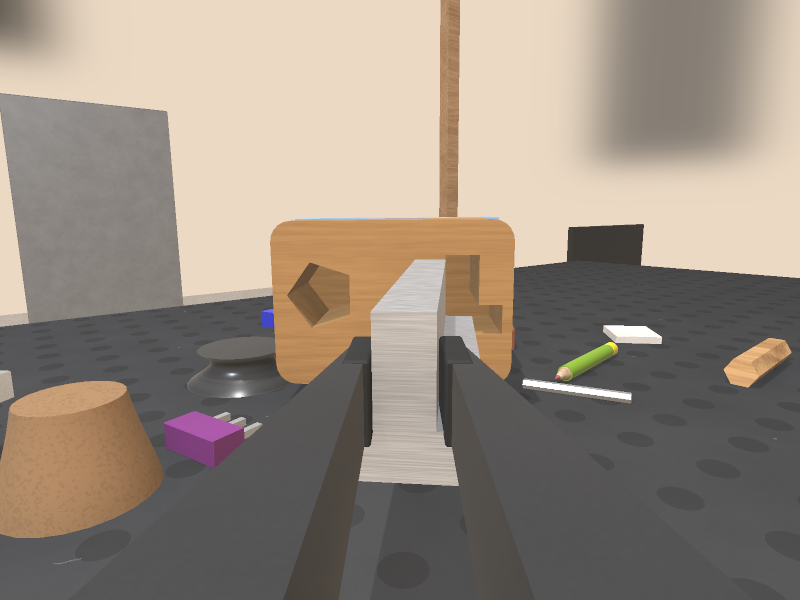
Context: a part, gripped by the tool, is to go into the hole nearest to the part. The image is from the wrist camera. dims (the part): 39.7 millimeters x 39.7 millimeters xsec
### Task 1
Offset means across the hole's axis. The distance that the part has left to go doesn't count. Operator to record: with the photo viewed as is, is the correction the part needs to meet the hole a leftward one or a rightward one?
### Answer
Rightward
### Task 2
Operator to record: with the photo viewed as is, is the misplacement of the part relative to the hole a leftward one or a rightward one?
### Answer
Leftward
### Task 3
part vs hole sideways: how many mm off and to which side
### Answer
17.6 mm, left
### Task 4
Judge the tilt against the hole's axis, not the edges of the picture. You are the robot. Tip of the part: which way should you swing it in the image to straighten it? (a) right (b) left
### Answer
b
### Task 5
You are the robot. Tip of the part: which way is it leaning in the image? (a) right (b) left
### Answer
a
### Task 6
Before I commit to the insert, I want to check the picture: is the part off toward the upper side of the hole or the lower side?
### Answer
It's off toward the upper side in the picture.
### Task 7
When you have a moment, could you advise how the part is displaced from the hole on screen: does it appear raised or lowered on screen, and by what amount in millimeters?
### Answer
Raised, 2.5 mm
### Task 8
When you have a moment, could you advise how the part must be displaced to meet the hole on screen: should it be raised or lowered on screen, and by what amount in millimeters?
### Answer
Lowered, 2.5 mm
